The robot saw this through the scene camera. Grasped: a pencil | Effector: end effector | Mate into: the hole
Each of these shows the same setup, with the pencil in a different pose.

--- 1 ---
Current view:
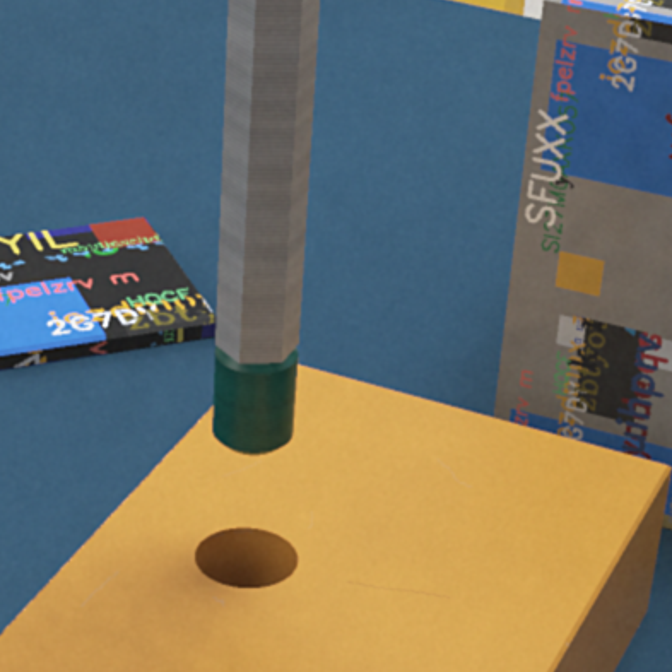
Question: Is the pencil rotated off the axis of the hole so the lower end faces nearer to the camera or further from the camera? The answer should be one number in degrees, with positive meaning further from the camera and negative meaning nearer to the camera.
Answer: 0
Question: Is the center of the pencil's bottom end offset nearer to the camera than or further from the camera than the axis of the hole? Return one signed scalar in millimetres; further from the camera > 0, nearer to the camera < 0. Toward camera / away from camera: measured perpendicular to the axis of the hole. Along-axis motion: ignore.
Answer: 0.0
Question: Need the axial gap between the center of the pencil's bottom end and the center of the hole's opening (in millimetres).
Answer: 16.2

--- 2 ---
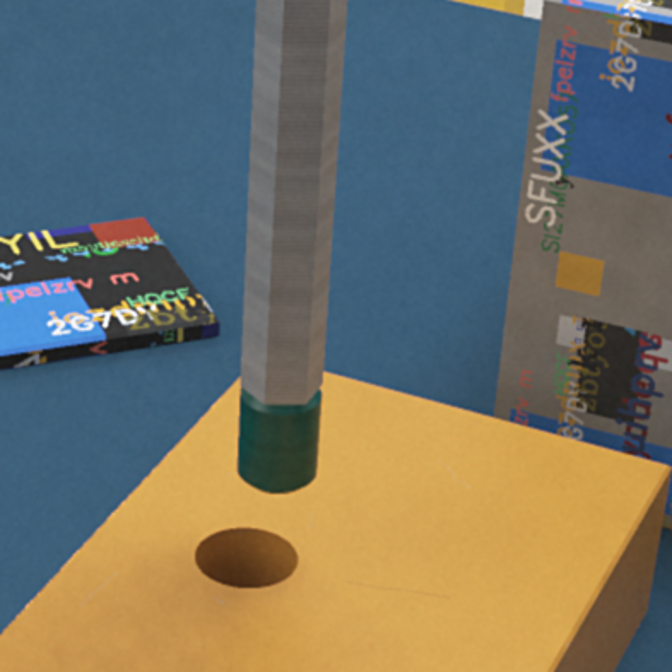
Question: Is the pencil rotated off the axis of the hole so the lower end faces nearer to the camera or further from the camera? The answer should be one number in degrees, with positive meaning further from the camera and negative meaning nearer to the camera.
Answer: 0
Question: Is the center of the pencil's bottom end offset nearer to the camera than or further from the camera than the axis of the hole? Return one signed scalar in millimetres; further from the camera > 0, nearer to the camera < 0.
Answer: 0.5
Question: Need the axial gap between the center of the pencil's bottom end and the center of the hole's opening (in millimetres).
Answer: 10.9

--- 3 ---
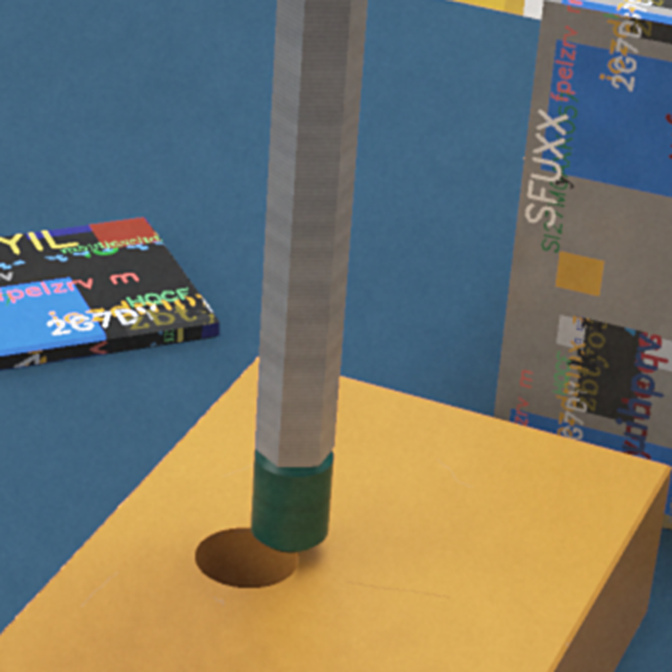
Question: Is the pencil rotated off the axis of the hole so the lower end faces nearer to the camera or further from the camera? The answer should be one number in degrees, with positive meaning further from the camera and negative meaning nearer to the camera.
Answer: 0
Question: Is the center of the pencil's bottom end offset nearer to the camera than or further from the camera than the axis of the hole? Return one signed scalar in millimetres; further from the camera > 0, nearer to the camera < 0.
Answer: 1.9
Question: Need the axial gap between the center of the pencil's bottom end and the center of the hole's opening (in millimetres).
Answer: 2.1

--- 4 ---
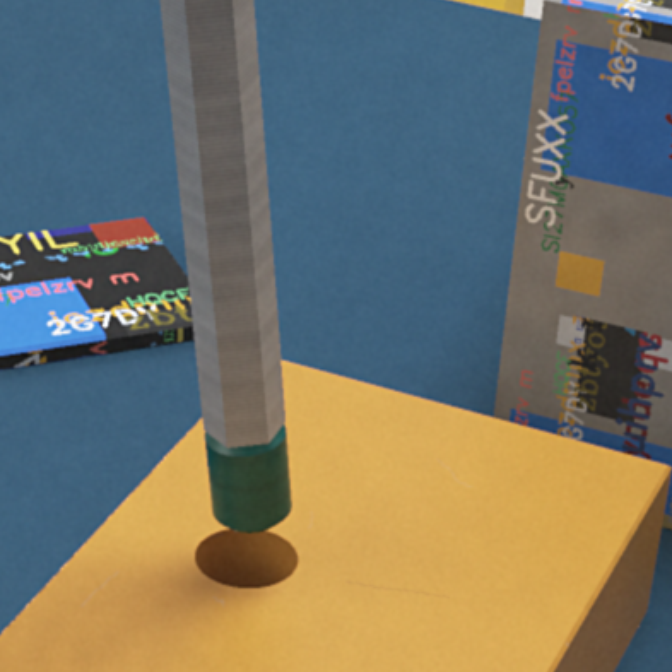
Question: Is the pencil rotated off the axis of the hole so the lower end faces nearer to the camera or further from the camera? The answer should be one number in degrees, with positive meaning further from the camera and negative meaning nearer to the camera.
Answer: 2
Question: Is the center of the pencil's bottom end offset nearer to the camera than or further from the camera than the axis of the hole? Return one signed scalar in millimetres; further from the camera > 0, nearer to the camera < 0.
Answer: -1.9
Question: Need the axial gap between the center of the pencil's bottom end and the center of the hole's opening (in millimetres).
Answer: 7.3
